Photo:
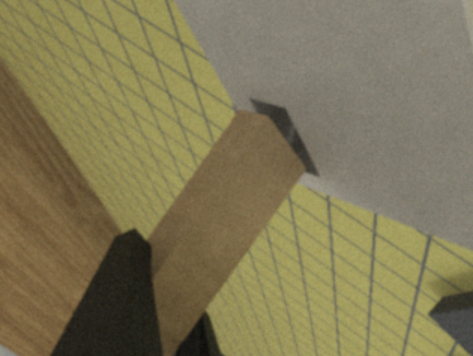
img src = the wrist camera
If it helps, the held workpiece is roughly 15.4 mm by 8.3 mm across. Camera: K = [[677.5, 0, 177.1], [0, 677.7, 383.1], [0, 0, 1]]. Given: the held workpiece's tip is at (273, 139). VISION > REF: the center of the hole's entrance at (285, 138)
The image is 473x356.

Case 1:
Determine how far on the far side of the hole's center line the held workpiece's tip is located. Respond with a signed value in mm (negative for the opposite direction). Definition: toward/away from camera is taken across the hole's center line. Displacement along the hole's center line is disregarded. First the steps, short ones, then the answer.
Leading end at (273, 139), hole at (285, 138)
Gap along the axis ≈ 1.2 mm
Pushed straight in, it lands at (277, 135)
Its miss has a component of 2.8 px away from the camera
Scale that way ≈ 2.07 px/mm
Offset = 2.8 / 2.07 = 1.4 mm
Final answer: 1.4
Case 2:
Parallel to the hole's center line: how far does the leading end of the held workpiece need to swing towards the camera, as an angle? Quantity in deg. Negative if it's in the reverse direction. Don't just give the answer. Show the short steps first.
If it were straight, the held workpiece would be seen about 69° from end-on
It's seen about 71° from end-on
Its tail end leans 71 - 69 = 2° away from the camera, so its leading end points towards the camera
Final answer: -2
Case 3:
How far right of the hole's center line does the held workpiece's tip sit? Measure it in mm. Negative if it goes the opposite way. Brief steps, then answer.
Leading end at (273, 139), hole at (285, 138)
Gap along the axis ≈ 1.2 mm
Pushed straight in, it lands at (277, 135)
Its miss has a component of 8.3 px left
Scale that way ≈ 5.28 px/mm
Offset = 8.3 / 5.28 = 1.6 mm
Final answer: -1.6
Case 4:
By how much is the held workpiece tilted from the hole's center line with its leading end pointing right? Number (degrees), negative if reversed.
-7
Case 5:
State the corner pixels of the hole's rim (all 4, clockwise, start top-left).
(248, 98), (285, 108), (321, 177), (285, 165)
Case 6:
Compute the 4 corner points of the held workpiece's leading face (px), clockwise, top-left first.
(239, 109), (268, 116), (306, 168), (278, 160)
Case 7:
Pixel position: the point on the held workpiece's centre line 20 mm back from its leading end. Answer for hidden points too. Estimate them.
(212, 225)
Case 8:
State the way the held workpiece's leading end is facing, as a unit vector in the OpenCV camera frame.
[0.58, -0.81, -0.03]
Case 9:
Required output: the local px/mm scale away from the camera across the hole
2.1
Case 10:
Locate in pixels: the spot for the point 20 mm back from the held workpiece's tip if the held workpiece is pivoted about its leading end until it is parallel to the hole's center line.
(204, 216)
